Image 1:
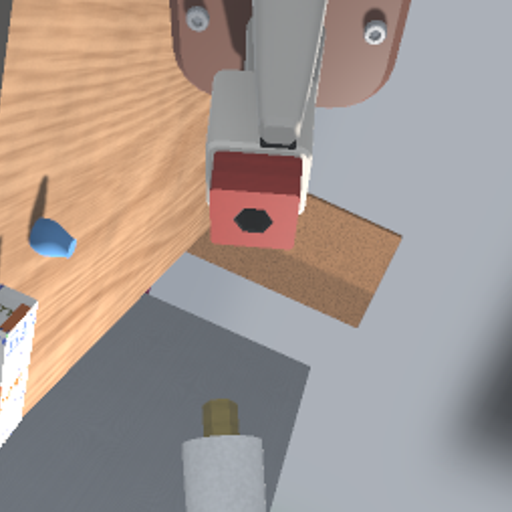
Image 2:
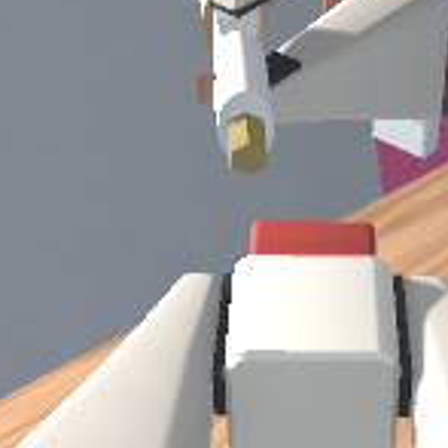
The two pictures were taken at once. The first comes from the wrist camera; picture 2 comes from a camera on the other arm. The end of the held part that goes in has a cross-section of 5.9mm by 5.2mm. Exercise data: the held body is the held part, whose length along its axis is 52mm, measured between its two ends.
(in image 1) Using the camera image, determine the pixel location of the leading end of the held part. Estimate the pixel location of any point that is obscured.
(219,404)
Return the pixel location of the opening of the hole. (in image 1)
(253,220)
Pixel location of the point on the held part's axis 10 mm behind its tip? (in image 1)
(223,461)
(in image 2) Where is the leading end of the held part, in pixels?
(248,159)
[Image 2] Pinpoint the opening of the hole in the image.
(313,274)
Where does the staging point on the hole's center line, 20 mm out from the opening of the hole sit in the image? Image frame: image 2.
(313,180)
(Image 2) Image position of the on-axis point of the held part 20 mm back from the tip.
(240,73)
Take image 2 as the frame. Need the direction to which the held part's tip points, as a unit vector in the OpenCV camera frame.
[0.10, 0.68, -0.72]
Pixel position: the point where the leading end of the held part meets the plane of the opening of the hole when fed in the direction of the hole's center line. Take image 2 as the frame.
(235,295)
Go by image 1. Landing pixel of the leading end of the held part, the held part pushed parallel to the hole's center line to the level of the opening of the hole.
(234,252)
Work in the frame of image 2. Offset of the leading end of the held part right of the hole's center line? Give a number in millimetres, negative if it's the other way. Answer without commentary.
-9
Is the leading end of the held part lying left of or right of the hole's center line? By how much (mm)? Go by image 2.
left, 9 mm
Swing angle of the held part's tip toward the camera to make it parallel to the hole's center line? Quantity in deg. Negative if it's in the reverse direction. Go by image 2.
8
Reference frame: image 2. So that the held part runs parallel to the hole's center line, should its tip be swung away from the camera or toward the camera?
toward
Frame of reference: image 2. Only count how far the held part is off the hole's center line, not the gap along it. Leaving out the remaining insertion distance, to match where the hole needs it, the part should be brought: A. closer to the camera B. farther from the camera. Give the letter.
A
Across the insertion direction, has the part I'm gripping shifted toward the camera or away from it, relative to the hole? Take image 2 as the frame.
It has shifted away from the camera.
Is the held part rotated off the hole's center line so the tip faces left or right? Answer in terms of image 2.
right
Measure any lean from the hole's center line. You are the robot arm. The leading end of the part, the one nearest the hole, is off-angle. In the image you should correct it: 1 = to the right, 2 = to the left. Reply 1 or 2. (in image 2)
2
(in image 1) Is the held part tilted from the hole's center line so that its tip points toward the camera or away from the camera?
toward
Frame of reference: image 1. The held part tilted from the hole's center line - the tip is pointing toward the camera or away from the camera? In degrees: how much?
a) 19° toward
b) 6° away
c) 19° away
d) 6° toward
d
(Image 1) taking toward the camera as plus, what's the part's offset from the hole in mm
-9 mm
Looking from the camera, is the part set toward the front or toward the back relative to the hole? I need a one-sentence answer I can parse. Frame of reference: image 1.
It is set toward the back.
